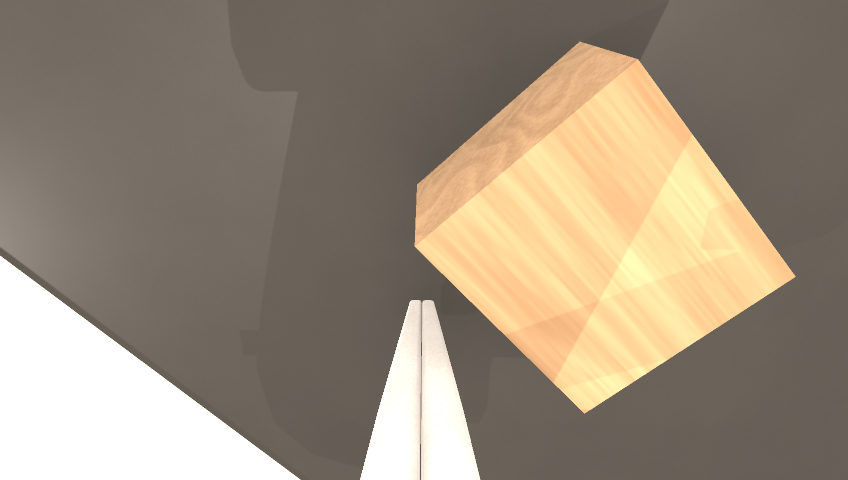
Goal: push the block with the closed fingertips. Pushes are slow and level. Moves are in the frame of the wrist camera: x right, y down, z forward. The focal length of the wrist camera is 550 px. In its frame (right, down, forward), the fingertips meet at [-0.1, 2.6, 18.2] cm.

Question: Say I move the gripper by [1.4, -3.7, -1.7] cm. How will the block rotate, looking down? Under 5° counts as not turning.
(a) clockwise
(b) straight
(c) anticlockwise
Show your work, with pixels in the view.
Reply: The push goes from [421, 317] to [469, 200].
In the view, it goes mostly up.
The center of mass is at [582, 224]. Projected to the push's height, it's at [567, 202].
The push's line passes left of the center of mass.
Pushing up, left of the center of mass, turns it clockwise.
Answer: a
